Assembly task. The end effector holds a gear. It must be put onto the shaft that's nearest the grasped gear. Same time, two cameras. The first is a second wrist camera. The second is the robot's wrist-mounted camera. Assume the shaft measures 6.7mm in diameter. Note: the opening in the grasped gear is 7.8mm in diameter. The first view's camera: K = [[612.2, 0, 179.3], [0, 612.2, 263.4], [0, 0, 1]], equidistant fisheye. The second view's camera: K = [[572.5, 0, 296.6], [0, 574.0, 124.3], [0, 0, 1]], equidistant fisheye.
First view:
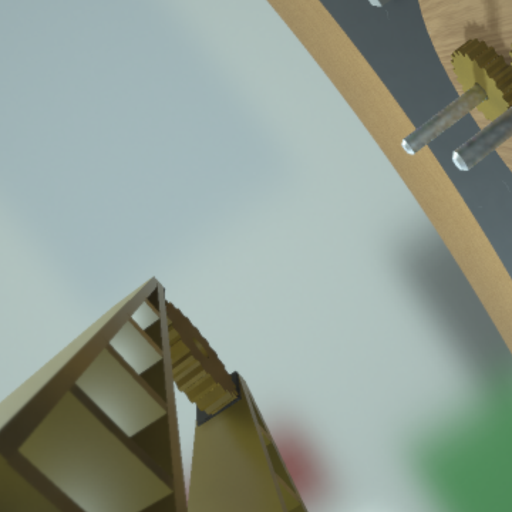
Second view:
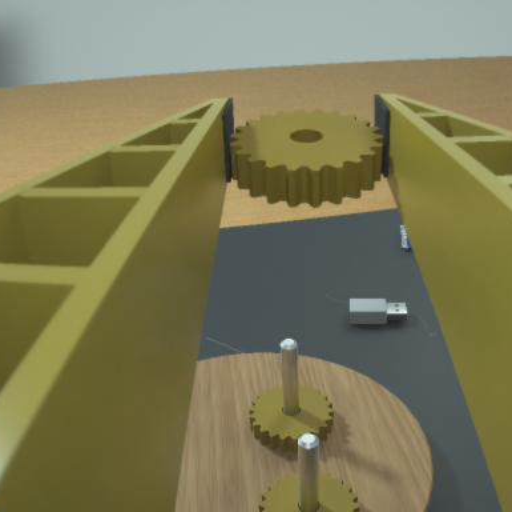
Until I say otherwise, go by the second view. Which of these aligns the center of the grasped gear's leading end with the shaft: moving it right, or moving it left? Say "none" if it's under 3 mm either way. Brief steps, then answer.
Leading end at (306, 169), shaft at (308, 438)
Gap along the axis ≈ 90.2 mm
Pushed straight on, it lands at (310, 438)
Its miss has a component of 2.0 px right
Scale that way ≈ 3.21 px/mm
Offset = 2.0 / 3.21 = 0.6 mm
Answer: none
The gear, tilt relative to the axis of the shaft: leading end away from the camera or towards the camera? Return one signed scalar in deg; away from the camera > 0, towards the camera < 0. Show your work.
Leading end at (306, 169)
10 mm back along its center line: (306, 130)
If it were straight, that would be at (306, 129)
The difference has a component of 1.3 px towards the camera
At about 1.24 px/mm, that's 1.3 / 1.24 = 1.0 mm
Its back end leans asin(1.0 / 10) = 6° that way, so its leading end points away from the camera
Answer: 6
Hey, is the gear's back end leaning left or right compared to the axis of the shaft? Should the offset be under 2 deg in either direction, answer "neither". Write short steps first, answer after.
Leading end at (306, 169)
10 mm back along its center line: (306, 130)
If it were straight, that would be at (306, 129)
The difference has a component of 0.3 px right
At about 4.34 px/mm, that's 0.3 / 4.34 = 0.1 mm
Its back end leans asin(0.1 / 10) = 1° that way, so its leading end points left
Answer: neither
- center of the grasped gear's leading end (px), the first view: (200, 347)
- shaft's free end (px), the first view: (456, 163)
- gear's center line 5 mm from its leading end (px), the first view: (187, 358)
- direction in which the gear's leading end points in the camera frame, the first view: [0.78, -0.61, -0.11]
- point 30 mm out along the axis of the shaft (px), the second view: (307, 368)
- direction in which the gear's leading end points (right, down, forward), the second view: [0.01, 0.93, 0.38]
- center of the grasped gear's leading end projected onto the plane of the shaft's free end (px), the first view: (455, 161)
